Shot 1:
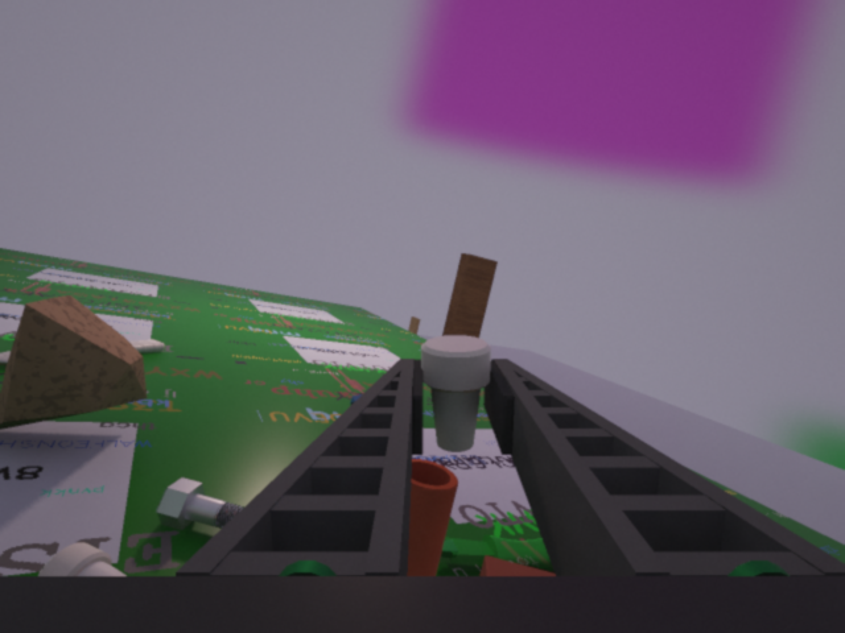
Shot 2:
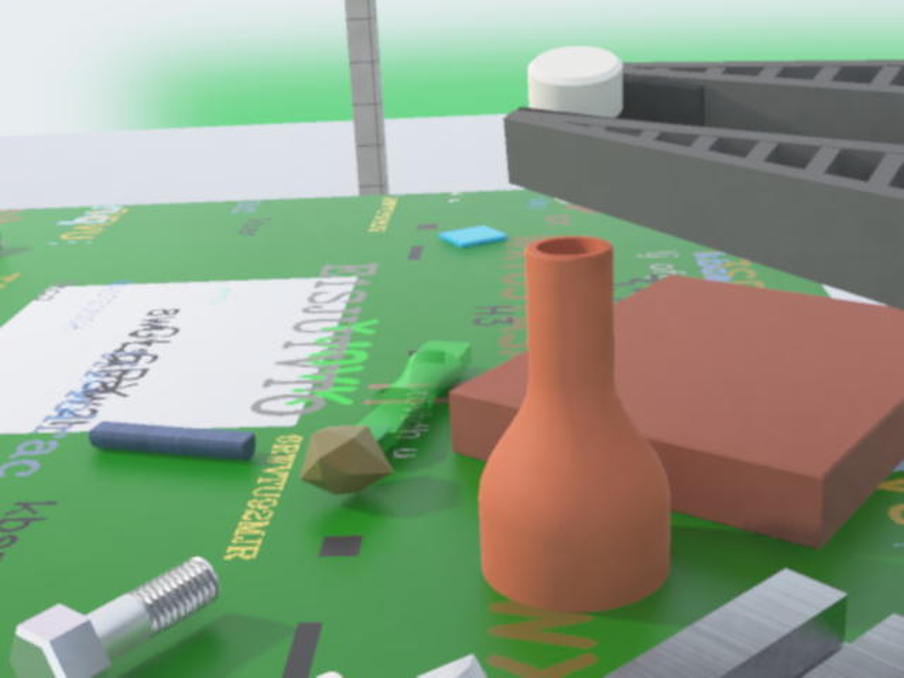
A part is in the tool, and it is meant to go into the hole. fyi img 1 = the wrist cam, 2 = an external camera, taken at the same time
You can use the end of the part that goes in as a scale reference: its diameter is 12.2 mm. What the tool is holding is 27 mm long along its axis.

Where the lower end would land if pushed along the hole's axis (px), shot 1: [447, 476]
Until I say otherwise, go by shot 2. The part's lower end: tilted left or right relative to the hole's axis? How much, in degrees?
0 deg
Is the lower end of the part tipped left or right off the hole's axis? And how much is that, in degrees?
0 deg
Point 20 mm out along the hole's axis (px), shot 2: [566, 142]
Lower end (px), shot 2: [577, 193]
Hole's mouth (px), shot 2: [568, 246]
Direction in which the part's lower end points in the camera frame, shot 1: [0.01, 0.97, 0.23]
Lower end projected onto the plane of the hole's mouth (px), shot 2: [578, 239]
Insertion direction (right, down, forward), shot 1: [-0.22, 0.97, 0.11]
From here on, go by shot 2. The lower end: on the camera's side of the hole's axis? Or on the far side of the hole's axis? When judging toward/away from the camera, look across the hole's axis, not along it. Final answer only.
Far side
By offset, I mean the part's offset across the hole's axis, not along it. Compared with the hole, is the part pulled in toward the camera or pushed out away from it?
Pushed out
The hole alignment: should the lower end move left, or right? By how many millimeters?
1.8 mm left
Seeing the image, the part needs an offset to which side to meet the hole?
The left
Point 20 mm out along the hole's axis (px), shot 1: [444, 399]
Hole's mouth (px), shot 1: [426, 473]
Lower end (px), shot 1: [455, 443]
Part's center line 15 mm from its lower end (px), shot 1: [455, 388]
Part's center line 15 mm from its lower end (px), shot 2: [576, 121]
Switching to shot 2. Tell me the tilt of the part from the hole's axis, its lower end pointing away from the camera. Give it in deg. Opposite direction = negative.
+15
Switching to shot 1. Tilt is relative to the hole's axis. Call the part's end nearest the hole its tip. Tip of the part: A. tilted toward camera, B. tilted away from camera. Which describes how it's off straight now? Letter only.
B
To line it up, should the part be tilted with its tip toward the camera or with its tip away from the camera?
Tilt it 9° with its tip toward the camera.
